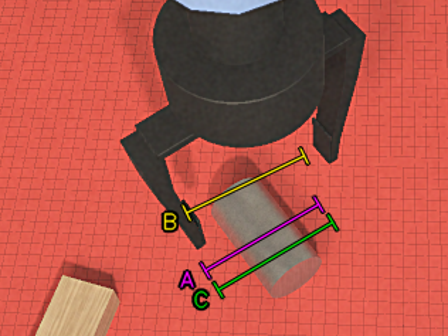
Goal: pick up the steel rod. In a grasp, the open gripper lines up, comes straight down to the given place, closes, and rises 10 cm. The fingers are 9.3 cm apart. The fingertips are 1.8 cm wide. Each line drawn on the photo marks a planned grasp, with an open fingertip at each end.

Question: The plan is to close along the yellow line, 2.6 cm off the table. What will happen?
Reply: It slips out of the fingers as they lift.
